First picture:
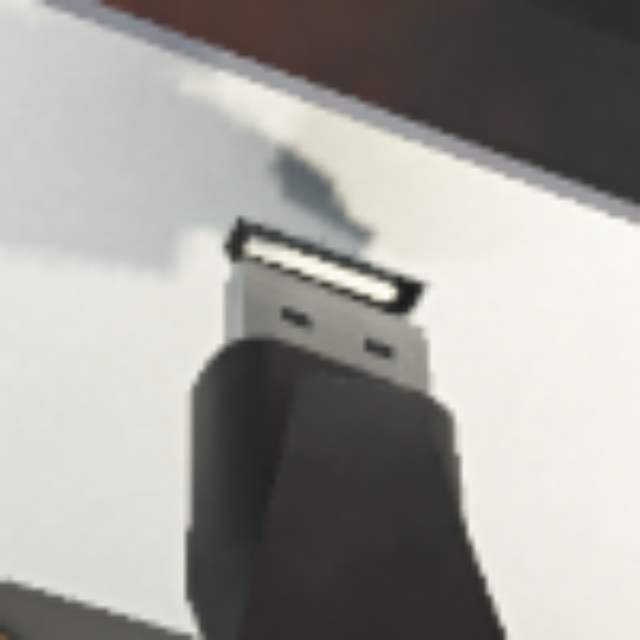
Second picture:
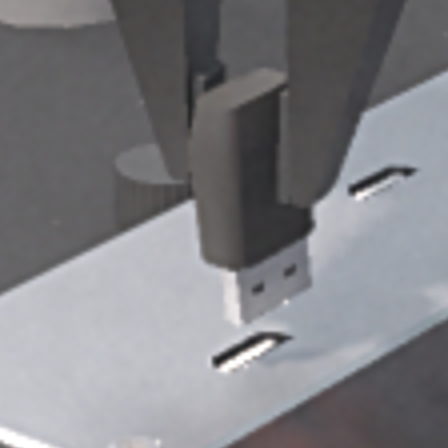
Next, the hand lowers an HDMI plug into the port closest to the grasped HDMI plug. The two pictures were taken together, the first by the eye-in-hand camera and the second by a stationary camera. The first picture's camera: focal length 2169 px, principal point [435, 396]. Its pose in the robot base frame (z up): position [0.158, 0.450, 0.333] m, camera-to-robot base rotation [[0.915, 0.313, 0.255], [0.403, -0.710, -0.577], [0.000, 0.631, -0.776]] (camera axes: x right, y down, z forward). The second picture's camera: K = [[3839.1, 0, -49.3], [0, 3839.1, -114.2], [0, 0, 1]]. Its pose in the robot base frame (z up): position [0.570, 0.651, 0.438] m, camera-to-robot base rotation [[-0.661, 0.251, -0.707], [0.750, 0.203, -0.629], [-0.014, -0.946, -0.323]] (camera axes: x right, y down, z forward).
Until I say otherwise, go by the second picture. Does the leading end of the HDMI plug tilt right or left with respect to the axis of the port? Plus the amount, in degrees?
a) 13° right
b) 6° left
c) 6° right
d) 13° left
c
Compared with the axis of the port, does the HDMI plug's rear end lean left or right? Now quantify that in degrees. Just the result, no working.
Left, 6°
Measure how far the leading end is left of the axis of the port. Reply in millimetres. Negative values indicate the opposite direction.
-2.2
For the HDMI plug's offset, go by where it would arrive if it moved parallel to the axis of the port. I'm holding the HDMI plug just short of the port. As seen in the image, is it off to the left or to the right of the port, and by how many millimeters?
To the right, 2.2 mm
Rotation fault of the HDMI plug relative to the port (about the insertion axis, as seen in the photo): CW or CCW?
CW
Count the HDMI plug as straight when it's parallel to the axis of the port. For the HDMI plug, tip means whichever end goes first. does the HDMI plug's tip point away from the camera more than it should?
yes
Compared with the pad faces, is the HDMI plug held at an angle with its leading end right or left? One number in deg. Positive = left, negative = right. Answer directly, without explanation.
-5
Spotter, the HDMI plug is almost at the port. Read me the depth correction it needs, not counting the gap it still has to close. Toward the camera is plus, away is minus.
-0.9 mm
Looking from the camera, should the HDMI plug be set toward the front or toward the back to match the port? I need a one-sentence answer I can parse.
It should be set toward the back.
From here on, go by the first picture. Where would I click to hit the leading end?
[320, 312]
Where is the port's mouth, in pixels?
[320, 276]
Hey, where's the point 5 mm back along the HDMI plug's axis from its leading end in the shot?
[322, 363]
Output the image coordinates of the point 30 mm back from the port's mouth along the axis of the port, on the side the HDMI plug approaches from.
[300, 568]
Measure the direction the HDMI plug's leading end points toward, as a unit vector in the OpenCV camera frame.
[-0.07, -0.70, 0.71]
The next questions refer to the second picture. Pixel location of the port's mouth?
[248, 350]
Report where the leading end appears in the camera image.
[265, 303]
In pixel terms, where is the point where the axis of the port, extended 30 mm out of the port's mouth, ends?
[250, 147]
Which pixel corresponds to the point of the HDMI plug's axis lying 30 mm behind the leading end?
[243, 103]
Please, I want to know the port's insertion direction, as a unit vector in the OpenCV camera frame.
[0.01, 0.95, 0.32]
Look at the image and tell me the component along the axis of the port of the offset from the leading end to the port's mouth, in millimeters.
7.4 mm
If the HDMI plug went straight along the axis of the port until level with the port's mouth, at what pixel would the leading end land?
[264, 353]
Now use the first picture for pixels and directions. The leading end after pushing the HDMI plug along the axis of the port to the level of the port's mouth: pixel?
[324, 249]
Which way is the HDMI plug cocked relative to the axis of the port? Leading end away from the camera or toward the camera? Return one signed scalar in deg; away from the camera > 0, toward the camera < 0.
-5
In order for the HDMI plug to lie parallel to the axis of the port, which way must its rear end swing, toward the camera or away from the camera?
Toward
